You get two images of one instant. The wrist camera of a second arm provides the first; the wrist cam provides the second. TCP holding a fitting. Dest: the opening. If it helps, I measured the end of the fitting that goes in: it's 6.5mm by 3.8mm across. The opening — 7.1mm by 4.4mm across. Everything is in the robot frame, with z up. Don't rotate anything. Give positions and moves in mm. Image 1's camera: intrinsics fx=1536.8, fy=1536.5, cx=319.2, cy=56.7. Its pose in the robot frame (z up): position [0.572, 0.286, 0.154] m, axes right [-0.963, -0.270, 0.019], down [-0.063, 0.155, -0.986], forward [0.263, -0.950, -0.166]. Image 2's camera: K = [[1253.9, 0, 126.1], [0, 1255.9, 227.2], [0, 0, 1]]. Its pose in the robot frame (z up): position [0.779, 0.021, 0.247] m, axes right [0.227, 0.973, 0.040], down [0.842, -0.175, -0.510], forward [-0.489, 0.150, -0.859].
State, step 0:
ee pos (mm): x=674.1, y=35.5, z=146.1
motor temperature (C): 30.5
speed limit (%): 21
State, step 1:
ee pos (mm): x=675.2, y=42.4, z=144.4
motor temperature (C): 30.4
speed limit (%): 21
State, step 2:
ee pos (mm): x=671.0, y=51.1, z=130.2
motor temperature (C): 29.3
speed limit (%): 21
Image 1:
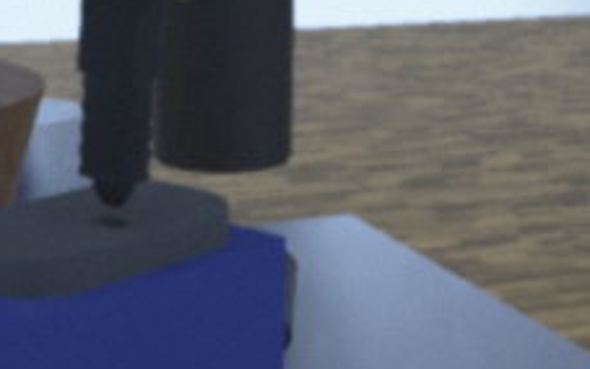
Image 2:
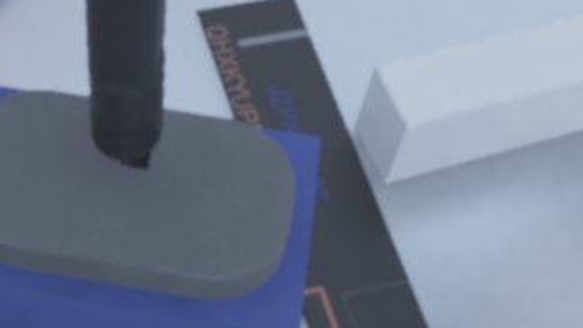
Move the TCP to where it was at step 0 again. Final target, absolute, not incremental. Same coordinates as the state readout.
x=674.1, y=35.5, z=146.1
